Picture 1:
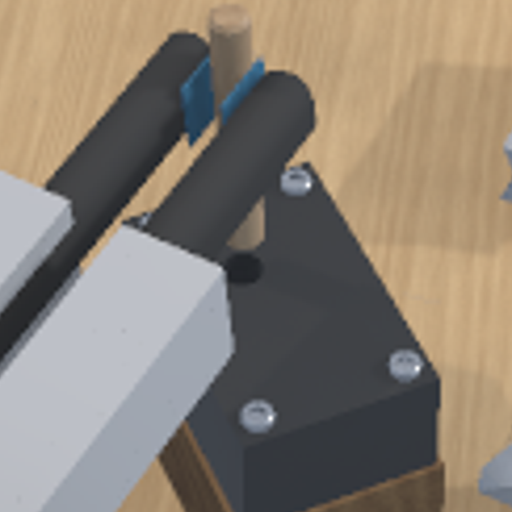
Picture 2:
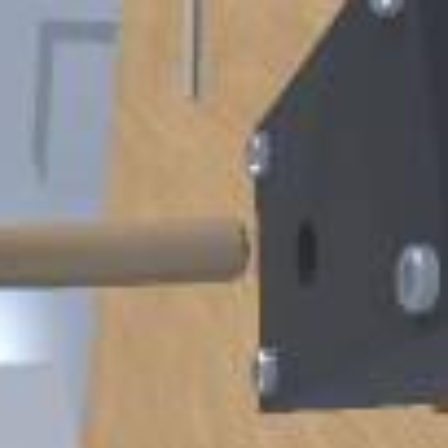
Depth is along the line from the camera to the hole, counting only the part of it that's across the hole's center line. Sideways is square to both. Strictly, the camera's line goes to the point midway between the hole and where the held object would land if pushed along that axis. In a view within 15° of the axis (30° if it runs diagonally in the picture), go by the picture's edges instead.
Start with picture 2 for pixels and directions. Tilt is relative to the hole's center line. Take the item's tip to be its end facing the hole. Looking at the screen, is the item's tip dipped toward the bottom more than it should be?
No
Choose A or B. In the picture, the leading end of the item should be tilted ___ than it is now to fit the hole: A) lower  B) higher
A
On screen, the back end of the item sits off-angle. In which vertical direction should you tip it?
Up
